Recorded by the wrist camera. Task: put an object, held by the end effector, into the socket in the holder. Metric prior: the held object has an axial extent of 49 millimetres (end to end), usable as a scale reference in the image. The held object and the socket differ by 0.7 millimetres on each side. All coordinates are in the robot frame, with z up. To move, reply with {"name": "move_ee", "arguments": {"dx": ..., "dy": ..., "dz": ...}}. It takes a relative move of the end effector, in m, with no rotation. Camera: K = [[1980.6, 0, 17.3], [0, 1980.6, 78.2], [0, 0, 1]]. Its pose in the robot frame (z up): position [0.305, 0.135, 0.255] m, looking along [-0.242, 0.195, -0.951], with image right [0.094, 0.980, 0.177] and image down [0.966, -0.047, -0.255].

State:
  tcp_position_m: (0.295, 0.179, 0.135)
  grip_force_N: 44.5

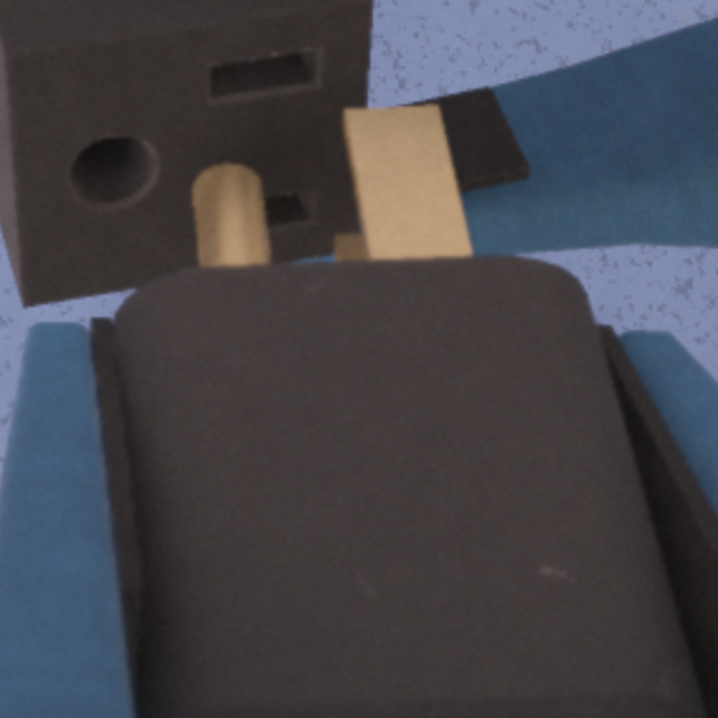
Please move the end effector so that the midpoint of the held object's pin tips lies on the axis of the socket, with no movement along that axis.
{"name": "move_ee", "arguments": {"dx": 0.000, "dy": -0.008, "dz": 0.000}}
